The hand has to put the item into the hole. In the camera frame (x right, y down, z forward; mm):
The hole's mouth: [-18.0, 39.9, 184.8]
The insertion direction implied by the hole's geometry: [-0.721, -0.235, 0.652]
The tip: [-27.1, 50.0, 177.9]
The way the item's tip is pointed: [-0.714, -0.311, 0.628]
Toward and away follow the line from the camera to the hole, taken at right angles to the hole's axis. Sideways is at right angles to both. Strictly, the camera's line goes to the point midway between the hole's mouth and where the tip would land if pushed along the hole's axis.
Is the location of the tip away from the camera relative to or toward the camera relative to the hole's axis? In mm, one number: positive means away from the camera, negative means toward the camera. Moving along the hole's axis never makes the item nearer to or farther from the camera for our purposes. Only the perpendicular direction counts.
-4

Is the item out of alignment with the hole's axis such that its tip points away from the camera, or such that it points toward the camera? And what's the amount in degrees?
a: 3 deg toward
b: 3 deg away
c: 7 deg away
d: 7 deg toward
a

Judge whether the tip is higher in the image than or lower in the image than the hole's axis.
lower

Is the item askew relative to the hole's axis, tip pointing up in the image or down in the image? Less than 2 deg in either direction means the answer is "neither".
up
